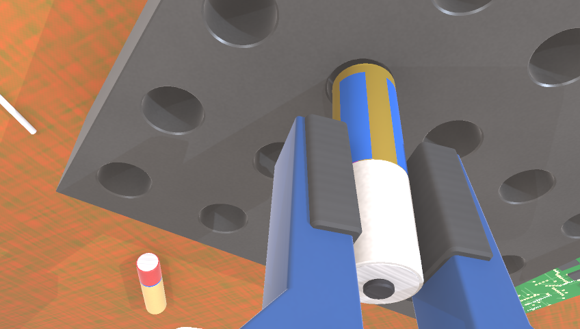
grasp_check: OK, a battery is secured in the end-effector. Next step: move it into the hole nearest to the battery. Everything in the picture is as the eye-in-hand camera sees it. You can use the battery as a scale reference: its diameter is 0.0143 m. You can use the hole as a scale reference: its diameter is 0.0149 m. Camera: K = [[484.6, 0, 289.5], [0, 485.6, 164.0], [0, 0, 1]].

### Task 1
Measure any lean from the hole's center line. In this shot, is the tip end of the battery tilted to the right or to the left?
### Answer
It's tilted to the right.
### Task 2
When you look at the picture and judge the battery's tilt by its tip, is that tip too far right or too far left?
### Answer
The tip is too far right.
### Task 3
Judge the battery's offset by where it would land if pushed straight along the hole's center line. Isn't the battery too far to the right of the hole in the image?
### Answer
Yes
